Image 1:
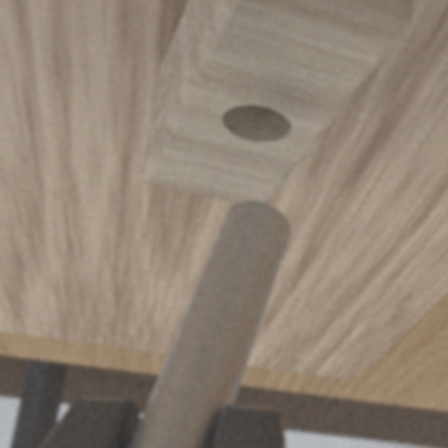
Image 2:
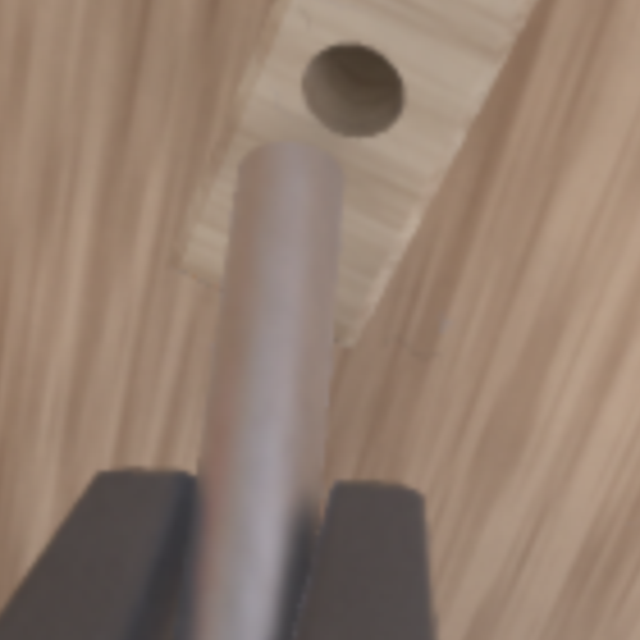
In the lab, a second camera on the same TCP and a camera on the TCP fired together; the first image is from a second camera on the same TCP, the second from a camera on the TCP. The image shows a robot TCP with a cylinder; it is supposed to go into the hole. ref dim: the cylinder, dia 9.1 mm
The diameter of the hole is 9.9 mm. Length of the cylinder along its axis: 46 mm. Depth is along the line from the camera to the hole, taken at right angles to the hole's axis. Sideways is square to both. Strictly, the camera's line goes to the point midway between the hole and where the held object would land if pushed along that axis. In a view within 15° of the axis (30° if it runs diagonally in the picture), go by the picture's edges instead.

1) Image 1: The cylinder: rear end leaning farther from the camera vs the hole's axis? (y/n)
no
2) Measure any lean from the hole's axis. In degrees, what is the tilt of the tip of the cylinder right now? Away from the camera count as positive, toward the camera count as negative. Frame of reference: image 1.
+18°
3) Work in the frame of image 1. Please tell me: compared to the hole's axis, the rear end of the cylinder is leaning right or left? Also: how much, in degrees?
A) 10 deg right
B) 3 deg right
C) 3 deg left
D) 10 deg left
D
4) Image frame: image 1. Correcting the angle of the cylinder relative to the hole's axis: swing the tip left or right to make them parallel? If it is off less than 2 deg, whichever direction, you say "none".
left
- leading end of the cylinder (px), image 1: [258, 225]
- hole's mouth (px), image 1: [256, 124]
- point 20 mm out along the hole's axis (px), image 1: [240, 252]
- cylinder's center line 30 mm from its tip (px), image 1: [189, 409]
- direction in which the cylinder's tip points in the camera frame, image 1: [0.19, -0.73, 0.66]
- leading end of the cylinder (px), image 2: [291, 177]
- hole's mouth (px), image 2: [353, 91]
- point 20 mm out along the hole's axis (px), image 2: [306, 194]
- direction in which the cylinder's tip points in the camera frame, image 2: [-0.03, -0.79, 0.61]
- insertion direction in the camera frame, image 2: [0.08, -0.53, 0.84]
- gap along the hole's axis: 1.6 cm
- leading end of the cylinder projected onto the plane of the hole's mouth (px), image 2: [331, 96]
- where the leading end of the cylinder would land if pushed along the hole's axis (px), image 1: [271, 122]
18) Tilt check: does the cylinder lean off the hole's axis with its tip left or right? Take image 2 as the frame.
left
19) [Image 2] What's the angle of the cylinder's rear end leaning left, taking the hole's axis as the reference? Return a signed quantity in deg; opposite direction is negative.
-14
